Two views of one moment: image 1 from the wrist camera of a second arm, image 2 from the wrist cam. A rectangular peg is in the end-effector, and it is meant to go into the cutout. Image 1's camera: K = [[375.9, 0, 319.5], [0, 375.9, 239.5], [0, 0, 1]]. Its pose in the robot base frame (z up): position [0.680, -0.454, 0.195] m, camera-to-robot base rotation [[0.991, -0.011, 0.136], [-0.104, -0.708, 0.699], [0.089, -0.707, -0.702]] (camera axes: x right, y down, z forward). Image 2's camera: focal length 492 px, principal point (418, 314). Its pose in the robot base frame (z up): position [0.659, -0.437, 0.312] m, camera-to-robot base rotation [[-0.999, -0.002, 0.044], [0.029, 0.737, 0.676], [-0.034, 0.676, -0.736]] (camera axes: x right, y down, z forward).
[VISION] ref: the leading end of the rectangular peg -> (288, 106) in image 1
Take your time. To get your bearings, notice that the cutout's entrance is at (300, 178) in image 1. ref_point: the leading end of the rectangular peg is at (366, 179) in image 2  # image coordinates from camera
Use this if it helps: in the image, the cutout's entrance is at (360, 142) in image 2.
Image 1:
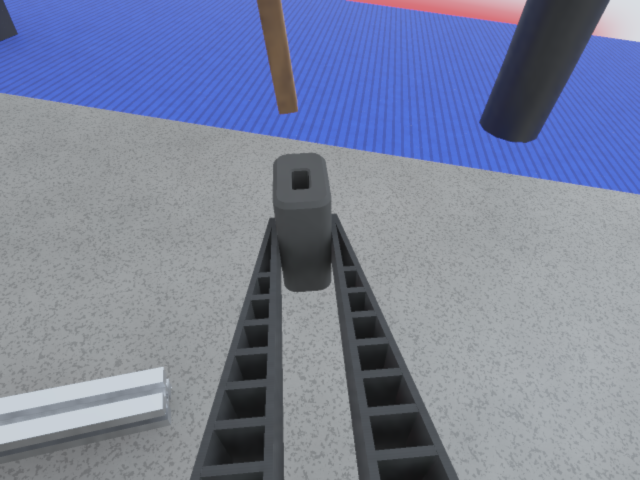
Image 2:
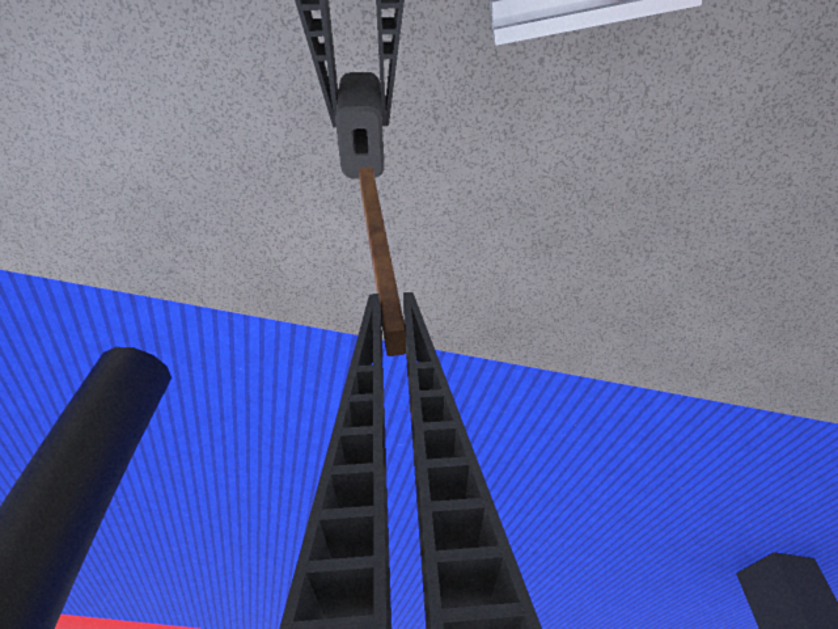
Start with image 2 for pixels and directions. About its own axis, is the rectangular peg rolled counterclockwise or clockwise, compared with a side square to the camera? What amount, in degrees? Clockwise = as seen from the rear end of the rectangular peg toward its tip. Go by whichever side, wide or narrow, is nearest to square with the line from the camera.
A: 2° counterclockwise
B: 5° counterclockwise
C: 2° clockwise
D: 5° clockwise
D
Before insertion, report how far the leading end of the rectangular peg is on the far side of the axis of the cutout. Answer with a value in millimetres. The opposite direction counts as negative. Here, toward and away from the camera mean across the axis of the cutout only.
5
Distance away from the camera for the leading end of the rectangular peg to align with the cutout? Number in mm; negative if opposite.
-5
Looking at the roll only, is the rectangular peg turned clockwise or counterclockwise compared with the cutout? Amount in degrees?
0°
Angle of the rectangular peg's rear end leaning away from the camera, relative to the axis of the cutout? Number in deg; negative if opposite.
3
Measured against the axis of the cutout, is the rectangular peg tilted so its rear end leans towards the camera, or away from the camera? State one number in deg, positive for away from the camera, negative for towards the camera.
3
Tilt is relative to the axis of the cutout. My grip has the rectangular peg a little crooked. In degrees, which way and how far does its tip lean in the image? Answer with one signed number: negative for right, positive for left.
6°
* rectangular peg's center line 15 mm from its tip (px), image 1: (278, 49)
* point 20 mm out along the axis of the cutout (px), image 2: (360, 166)
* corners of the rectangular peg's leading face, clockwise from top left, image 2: (358, 168), (373, 166), (374, 191), (360, 192)
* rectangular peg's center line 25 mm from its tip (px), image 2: (373, 220)
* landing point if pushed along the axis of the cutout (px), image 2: (366, 153)
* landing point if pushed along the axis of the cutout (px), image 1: (293, 170)
